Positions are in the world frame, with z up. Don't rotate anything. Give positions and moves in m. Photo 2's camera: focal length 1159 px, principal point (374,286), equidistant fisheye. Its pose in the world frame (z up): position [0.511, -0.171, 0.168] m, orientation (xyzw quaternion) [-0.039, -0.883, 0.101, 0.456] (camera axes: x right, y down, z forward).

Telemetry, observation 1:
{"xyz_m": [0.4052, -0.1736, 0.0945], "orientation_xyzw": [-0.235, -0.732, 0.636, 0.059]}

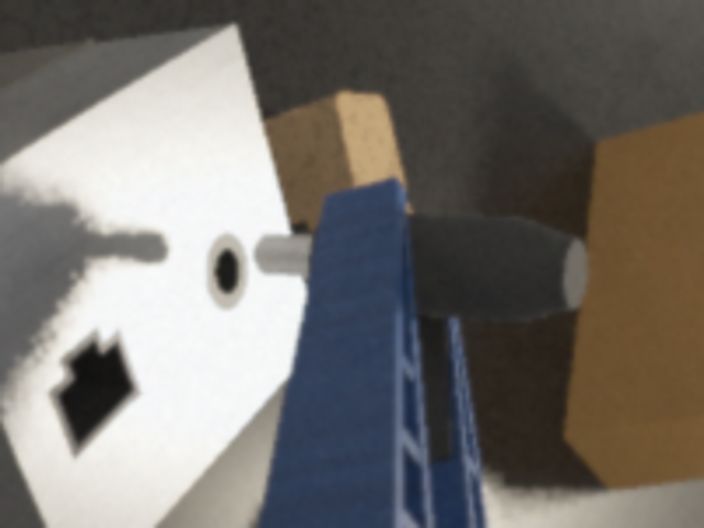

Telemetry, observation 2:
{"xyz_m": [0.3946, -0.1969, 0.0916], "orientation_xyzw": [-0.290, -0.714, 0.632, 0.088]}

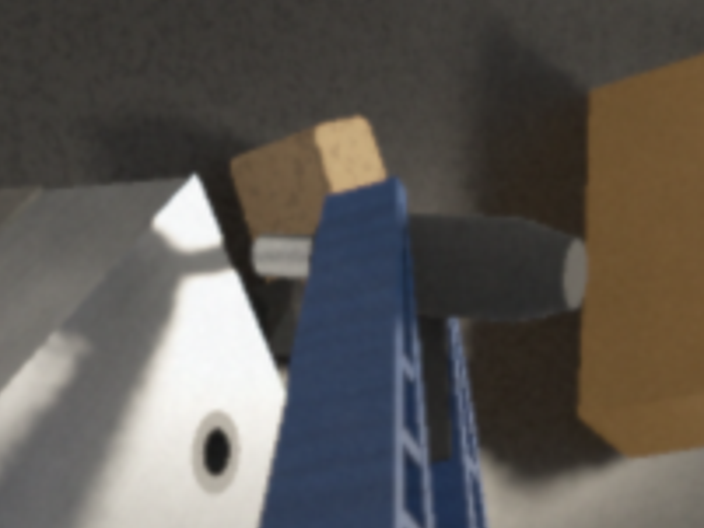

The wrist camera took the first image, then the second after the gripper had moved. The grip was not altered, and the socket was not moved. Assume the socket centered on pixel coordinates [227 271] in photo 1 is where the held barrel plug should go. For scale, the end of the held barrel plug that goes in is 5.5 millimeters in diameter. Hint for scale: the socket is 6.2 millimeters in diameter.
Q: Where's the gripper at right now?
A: [0.3946, -0.1969, 0.0916]

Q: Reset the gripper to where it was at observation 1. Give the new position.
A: [0.4052, -0.1736, 0.0945]
